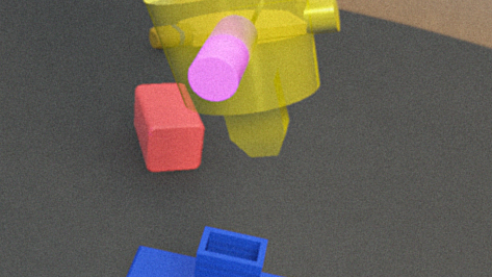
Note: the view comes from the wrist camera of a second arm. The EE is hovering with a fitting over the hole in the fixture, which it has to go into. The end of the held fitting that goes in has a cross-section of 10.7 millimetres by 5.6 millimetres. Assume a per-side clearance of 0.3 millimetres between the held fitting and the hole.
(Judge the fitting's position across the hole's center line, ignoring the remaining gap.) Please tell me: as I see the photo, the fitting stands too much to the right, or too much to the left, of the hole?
Too much to the right

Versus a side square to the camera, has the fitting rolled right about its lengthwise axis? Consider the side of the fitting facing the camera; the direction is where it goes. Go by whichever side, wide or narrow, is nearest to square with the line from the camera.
No

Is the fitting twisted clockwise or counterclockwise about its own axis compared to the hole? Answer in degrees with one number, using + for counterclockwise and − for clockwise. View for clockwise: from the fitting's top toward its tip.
-2

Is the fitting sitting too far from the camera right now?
Yes

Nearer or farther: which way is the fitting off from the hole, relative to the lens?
Farther

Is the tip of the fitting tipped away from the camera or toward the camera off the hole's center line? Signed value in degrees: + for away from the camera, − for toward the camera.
0

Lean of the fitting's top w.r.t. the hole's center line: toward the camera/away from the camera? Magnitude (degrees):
0 deg

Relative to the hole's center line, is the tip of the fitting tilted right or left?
Right

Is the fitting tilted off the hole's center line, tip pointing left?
No
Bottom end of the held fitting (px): (265, 152)
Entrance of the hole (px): (233, 246)
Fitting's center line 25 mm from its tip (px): (236, 35)
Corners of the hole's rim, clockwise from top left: (210, 231), (261, 242), (256, 261), (204, 250)
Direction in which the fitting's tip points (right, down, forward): [0.27, 0.71, 0.65]
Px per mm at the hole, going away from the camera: 3.1
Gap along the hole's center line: 22.4 mm
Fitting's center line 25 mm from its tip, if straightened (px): (287, 36)
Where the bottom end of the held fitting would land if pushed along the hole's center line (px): (249, 236)
